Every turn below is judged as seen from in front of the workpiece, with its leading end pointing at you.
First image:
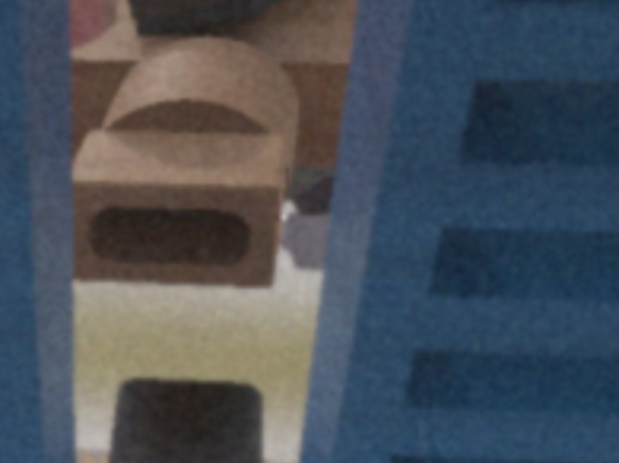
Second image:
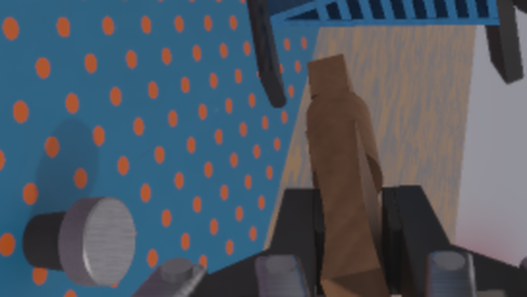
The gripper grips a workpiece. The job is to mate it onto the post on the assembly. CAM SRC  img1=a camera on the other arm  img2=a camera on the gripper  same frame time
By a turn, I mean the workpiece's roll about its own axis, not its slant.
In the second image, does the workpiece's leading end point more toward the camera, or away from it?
away

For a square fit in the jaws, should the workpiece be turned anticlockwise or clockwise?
anticlockwise
